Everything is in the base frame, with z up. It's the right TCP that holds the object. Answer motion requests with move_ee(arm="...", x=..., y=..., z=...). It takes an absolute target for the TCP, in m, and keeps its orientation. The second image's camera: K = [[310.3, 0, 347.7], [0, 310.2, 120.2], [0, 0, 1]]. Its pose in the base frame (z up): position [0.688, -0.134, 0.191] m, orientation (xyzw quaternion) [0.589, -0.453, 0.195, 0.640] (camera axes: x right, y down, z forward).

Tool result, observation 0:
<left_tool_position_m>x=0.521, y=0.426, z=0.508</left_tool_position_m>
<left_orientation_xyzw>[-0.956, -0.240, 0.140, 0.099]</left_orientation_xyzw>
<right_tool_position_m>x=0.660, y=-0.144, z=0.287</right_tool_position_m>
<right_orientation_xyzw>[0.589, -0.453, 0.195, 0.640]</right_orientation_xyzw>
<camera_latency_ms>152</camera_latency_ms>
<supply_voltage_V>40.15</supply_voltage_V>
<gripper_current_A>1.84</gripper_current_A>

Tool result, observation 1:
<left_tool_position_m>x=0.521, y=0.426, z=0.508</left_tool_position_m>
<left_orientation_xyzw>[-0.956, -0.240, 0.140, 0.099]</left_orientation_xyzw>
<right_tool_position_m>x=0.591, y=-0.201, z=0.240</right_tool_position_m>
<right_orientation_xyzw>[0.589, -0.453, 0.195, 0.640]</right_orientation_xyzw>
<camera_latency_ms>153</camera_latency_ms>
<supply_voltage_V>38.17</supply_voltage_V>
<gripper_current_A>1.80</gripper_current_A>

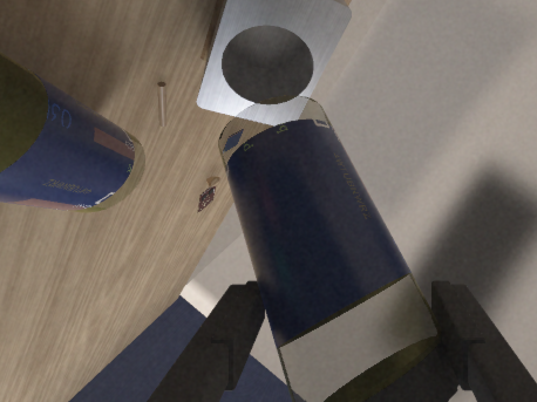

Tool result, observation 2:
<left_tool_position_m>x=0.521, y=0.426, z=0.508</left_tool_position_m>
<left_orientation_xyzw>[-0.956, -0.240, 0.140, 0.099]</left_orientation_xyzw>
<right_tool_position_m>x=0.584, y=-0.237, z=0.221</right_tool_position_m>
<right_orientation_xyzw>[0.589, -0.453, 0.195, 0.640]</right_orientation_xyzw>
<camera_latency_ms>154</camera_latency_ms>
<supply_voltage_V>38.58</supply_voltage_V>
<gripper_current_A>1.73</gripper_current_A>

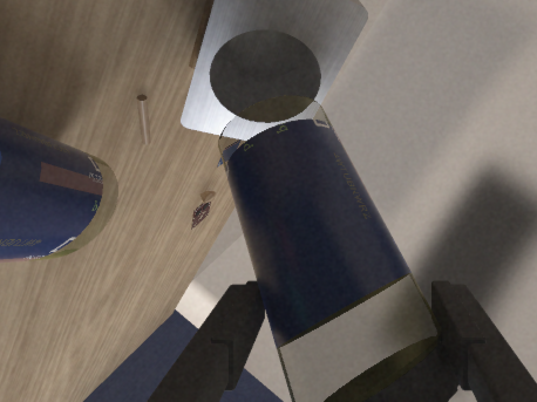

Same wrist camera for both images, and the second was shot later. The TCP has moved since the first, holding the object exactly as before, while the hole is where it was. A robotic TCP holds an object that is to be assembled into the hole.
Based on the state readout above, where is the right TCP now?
x=0.584, y=-0.237, z=0.221

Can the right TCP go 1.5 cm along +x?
move_ee(arm="right", x=0.599, y=-0.237, z=0.221)

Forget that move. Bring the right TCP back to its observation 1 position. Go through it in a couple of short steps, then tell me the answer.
Now at x=0.584, y=-0.237, z=0.221
Move by x=0.007, y=0.036, z=0.019
x: 0.584 + 0.007 = 0.591
y: -0.237 + 0.036 = -0.201
z: 0.221 + 0.019 = 0.240
Final answer: move_ee(arm="right", x=0.591, y=-0.201, z=0.240)
